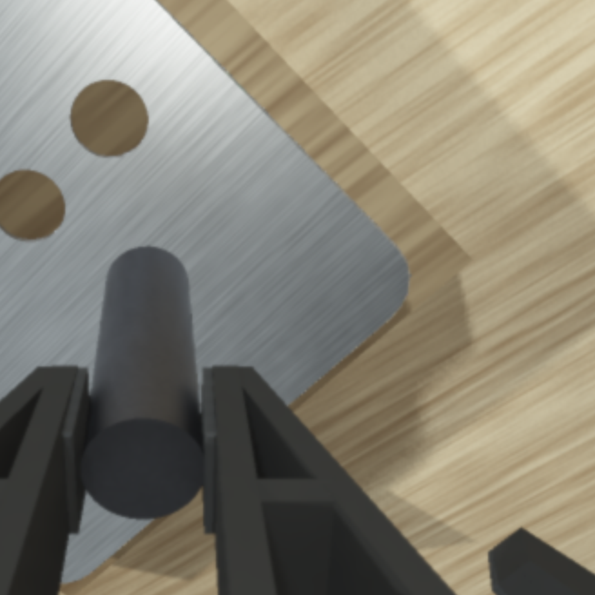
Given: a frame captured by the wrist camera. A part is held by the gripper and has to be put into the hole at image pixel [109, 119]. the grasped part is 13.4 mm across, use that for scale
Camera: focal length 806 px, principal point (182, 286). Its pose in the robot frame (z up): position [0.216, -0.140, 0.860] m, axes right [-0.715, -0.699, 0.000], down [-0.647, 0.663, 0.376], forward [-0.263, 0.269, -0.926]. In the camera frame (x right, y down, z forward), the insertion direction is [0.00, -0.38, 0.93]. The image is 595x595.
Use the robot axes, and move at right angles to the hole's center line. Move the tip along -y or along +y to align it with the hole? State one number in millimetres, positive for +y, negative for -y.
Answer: -10

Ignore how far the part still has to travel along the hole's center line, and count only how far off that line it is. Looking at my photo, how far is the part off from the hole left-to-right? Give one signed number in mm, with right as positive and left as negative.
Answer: +7 mm

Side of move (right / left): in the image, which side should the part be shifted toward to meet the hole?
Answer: Left

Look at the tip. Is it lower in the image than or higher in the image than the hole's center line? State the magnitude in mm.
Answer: lower, 22 mm

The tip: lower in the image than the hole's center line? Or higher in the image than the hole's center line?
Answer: lower

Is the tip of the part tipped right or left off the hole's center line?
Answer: left

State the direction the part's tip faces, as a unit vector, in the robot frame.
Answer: [0.06, -0.01, -1.00]

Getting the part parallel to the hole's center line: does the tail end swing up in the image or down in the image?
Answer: up

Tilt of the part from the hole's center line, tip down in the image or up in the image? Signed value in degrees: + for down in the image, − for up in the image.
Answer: -3

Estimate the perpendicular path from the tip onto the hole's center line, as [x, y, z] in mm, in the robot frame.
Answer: [20.6, -10.4, 0.0]

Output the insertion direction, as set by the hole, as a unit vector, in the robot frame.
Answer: [0.00, 0.00, -1.00]

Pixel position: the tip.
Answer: (147, 284)

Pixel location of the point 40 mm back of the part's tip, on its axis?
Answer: (144, 429)

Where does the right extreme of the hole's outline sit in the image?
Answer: (148, 119)

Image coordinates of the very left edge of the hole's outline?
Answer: (70, 119)

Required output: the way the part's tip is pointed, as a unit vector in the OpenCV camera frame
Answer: [-0.03, -0.42, 0.91]

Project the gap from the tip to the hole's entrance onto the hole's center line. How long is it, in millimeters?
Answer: Hard to tell from nearly end-on: roughly 20 to 36 mm. A look from the side would settle it.

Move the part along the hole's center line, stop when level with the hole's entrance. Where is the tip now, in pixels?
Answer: (152, 235)

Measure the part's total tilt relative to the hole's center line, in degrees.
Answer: 3°
